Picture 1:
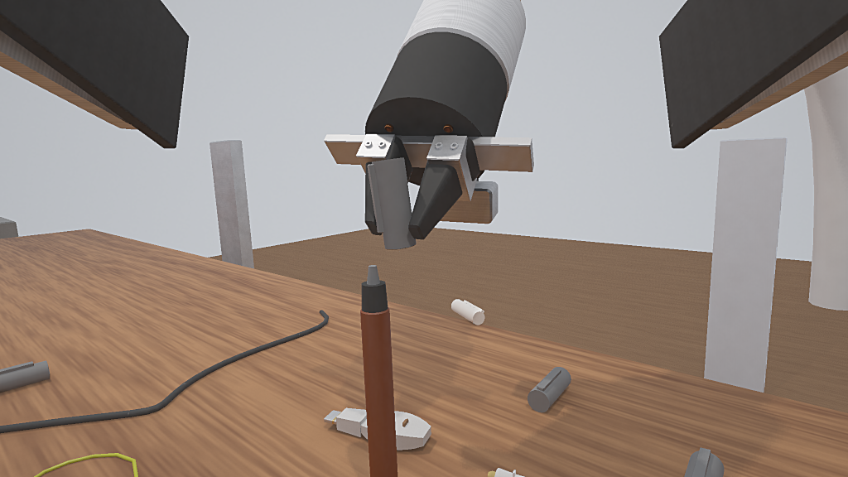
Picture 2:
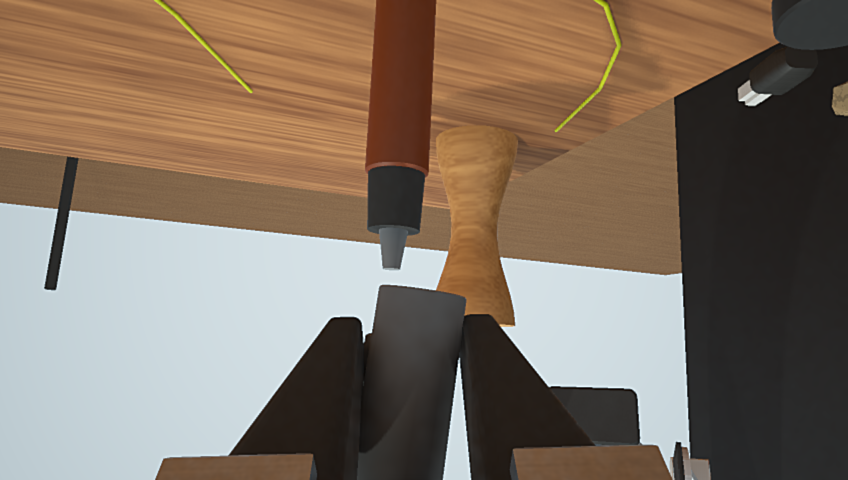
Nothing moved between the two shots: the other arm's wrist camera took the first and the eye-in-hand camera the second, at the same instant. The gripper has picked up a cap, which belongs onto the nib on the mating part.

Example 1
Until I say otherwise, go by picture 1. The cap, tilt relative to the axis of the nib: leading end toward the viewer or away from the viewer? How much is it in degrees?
toward, 1°
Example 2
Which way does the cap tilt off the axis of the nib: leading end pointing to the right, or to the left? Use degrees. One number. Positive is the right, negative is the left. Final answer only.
+6
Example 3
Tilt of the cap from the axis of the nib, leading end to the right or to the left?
right
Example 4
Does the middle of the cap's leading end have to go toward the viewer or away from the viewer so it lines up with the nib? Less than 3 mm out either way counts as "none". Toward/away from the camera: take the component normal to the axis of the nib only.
toward
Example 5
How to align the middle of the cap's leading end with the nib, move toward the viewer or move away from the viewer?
toward
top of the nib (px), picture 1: (372, 265)
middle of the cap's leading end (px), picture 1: (400, 246)
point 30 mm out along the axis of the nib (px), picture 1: (369, 203)
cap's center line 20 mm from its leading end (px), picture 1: (394, 207)
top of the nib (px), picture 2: (391, 269)
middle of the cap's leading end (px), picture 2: (422, 291)
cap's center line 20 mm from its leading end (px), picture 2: (406, 404)
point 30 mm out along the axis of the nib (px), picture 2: (383, 413)
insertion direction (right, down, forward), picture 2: [0.04, -0.98, 0.19]
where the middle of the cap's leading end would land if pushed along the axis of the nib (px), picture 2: (424, 257)
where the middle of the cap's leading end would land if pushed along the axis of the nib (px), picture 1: (401, 258)
